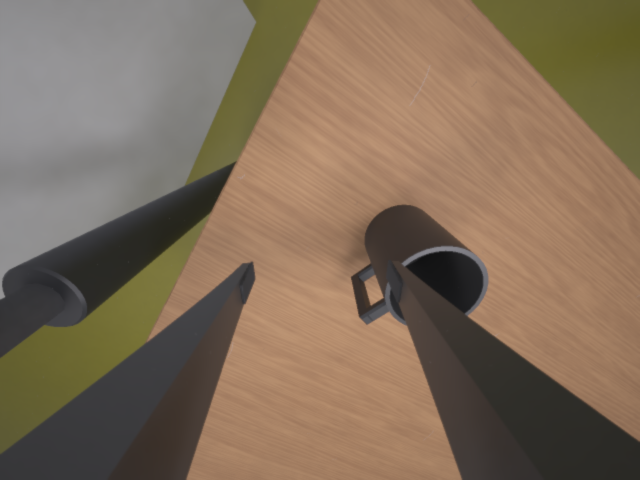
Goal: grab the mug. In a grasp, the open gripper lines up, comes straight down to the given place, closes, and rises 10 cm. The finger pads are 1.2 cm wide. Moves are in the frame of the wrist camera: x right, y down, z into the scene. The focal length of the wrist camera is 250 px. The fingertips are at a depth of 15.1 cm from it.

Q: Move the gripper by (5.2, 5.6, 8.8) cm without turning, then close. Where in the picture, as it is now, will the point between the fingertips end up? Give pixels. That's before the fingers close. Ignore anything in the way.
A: (374, 317)

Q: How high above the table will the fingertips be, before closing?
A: 7.0 cm

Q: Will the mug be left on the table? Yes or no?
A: Yes

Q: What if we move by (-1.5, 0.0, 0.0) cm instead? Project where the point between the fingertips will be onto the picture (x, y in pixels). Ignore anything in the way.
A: (295, 269)

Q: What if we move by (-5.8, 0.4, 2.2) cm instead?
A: (236, 271)

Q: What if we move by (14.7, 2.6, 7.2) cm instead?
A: (485, 288)

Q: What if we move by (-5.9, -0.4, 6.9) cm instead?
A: (254, 255)
